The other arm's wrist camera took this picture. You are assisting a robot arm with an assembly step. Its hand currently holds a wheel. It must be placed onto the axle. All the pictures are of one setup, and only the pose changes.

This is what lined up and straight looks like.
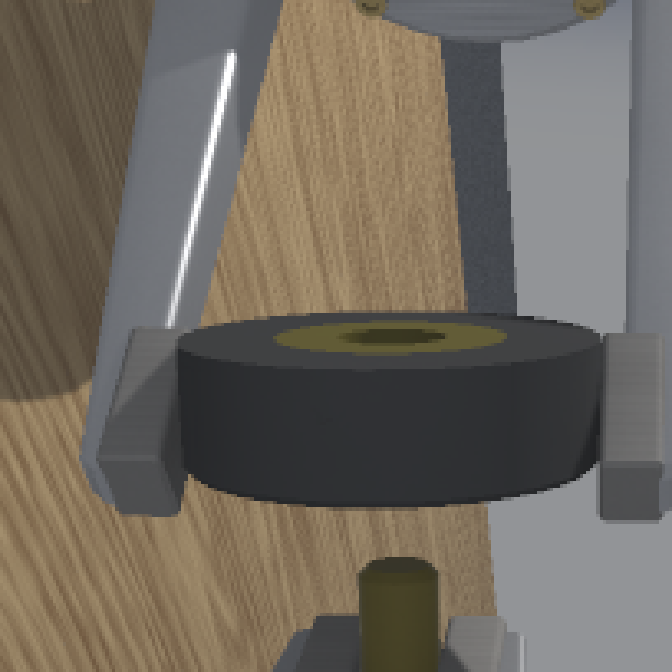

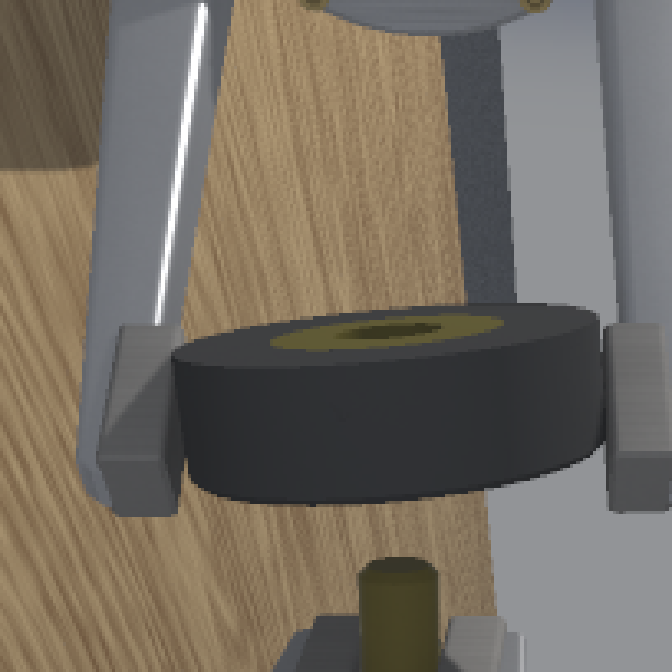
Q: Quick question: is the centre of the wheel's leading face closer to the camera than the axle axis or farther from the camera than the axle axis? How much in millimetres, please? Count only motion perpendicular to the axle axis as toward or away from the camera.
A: 1.4 mm closer
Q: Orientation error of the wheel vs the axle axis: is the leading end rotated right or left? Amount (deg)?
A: 4° right
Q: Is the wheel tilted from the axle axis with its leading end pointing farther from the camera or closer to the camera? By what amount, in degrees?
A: 1° closer

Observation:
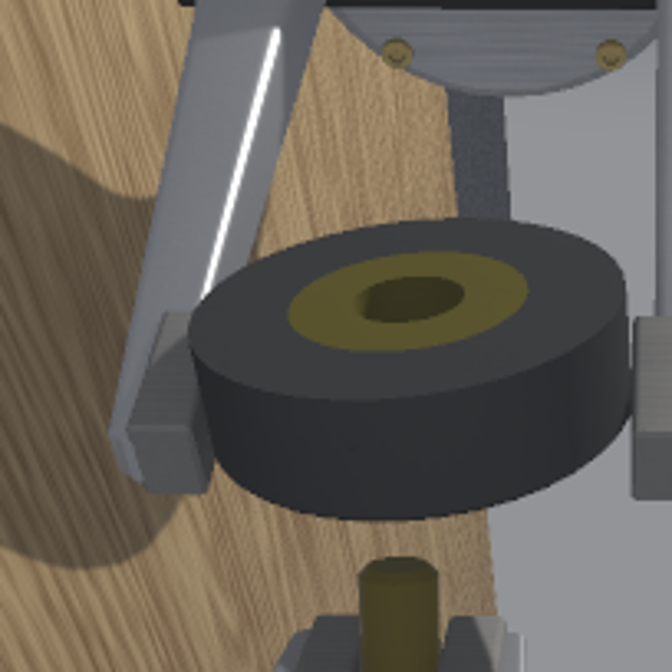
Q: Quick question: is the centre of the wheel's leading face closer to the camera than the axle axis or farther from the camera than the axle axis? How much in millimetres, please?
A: 2.0 mm closer
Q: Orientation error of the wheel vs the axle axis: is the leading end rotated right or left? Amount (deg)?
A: 6° right
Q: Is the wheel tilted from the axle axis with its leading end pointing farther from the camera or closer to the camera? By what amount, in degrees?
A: 17° farther

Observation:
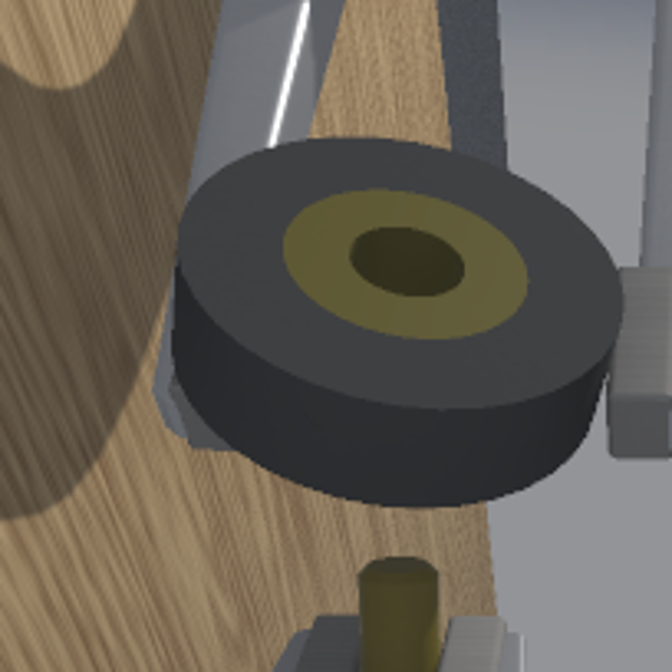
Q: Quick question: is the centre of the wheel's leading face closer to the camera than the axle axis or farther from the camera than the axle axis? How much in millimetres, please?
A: 1.8 mm closer
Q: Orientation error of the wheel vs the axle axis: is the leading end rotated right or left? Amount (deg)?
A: 9° left
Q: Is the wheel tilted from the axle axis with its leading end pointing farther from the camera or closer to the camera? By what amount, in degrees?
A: 30° farther

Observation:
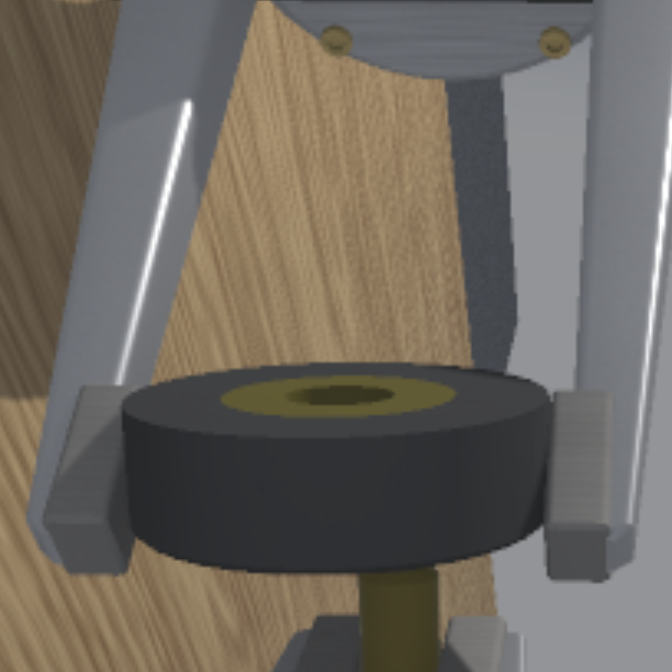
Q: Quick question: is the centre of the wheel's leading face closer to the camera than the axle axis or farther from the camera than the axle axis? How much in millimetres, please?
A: 0.9 mm closer
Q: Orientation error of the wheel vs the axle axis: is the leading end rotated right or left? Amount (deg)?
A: 0°
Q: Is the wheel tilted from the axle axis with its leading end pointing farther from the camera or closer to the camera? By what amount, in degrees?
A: 0°

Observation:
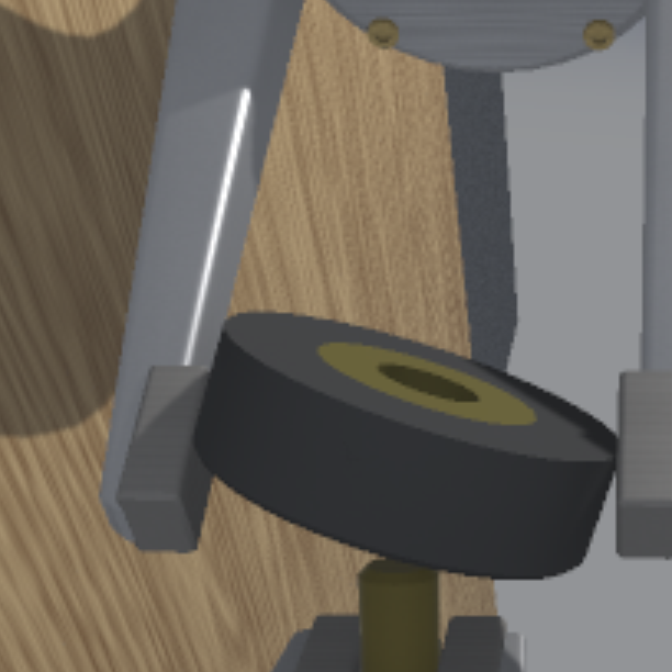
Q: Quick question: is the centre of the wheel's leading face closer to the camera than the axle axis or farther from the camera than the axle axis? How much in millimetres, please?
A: 1.9 mm farther
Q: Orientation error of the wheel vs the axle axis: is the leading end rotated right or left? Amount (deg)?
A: 18° left
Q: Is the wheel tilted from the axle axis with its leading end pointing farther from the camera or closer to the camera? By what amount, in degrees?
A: 3° farther
